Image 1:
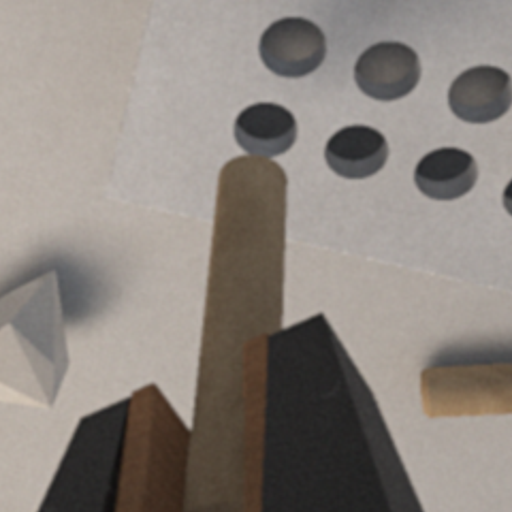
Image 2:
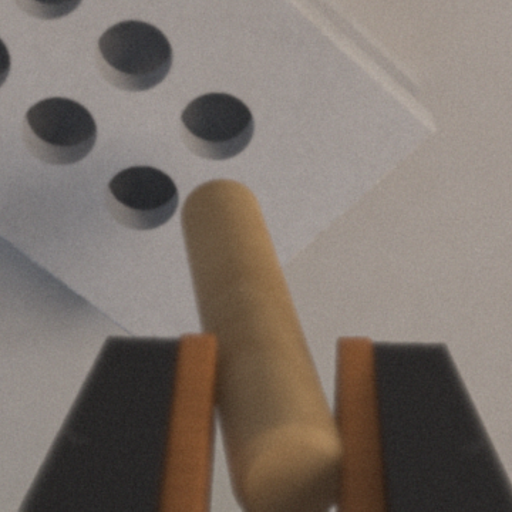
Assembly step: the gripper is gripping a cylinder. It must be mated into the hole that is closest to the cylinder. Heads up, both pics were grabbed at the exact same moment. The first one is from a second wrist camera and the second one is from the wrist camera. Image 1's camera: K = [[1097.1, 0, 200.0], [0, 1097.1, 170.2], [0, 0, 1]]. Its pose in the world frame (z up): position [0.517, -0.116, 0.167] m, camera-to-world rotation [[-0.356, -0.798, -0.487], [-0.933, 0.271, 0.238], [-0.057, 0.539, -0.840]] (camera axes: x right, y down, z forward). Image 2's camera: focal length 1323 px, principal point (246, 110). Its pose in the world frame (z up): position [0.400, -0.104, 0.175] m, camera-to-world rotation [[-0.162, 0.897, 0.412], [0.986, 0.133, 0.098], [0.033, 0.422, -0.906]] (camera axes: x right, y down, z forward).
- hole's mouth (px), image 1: (265, 130)
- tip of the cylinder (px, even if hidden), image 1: (252, 176)
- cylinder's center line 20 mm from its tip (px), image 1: (243, 319)
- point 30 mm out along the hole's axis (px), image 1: (263, 293)
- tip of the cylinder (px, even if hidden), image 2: (219, 213)
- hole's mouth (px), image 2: (216, 126)
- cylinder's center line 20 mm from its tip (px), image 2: (246, 314)
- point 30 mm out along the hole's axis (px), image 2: (221, 291)
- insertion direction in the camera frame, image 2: [-0.03, -0.42, 0.91]
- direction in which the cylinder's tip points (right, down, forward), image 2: [-0.12, -0.32, 0.94]
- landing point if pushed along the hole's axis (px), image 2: (217, 148)
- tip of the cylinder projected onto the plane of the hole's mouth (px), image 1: (254, 114)

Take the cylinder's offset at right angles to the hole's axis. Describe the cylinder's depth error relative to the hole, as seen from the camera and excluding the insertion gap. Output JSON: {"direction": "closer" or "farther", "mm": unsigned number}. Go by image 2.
{"direction": "farther", "mm": 2}

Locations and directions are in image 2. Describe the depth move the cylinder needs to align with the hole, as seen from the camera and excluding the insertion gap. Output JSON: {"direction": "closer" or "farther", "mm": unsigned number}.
{"direction": "closer", "mm": 2}

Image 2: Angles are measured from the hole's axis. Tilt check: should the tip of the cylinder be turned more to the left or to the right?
right

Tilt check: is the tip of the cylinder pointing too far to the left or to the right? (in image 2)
left

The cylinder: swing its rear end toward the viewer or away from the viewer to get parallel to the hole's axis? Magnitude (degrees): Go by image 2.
away, 6 degrees

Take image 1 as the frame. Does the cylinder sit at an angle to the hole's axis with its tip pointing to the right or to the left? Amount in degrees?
right, 1 degree
